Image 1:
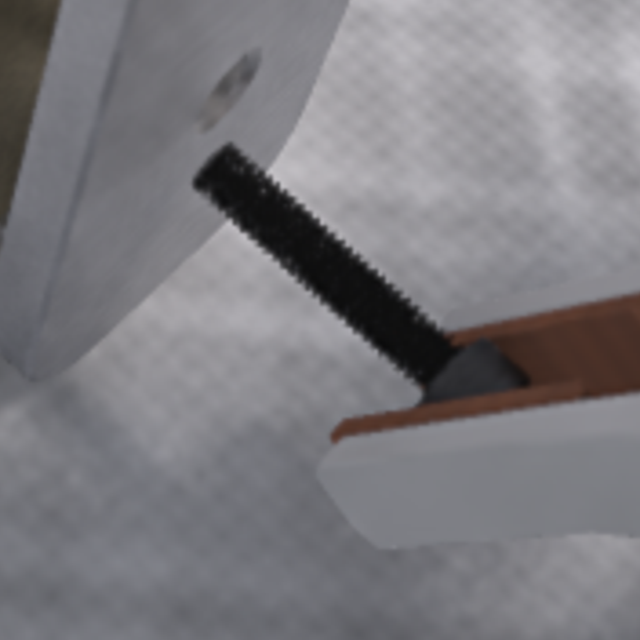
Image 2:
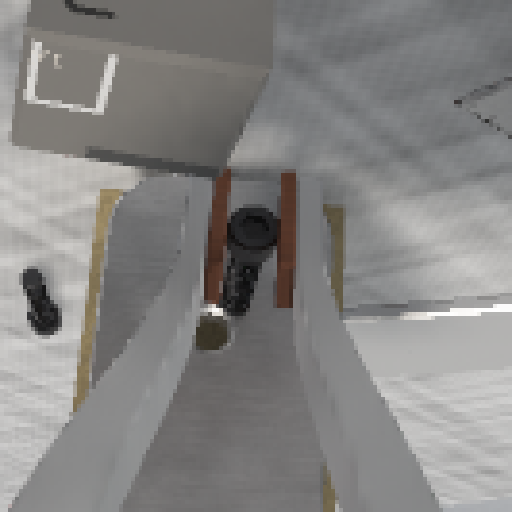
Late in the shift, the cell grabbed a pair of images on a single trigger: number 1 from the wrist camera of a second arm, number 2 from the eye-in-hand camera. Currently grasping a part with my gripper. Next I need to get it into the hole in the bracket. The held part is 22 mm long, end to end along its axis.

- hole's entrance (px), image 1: (228, 91)
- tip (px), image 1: (211, 164)
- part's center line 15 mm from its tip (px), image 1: (399, 331)
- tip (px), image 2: (234, 304)
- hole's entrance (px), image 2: (210, 330)
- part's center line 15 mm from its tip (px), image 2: (247, 254)
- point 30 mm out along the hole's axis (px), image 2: (217, 238)
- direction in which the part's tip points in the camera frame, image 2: [-0.08, 0.63, 0.77]
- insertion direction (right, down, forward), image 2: [-0.02, 0.59, 0.81]
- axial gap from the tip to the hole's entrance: 1.8 mm
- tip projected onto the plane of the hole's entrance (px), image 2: (234, 309)
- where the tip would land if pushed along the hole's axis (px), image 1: (189, 147)
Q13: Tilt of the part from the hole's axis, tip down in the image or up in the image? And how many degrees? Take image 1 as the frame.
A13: 5° up
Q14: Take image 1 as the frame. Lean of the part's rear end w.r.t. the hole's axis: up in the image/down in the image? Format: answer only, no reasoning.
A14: down
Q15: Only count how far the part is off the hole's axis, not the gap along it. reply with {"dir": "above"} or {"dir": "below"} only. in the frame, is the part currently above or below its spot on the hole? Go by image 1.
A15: {"dir": "below"}
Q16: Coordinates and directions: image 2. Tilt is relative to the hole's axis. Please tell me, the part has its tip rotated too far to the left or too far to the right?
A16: Too far to the left.
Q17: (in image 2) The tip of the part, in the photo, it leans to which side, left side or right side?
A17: left
